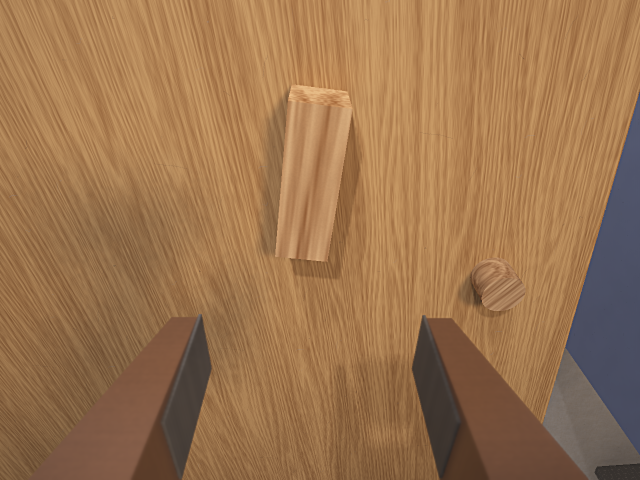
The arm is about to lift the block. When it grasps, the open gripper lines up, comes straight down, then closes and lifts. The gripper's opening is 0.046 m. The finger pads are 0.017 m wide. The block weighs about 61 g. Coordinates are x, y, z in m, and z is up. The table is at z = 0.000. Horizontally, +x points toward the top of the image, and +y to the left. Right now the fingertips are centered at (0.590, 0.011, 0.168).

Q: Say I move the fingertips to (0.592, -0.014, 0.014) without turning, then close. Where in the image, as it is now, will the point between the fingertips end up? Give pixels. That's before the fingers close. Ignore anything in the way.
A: (360, 128)

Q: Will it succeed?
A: No
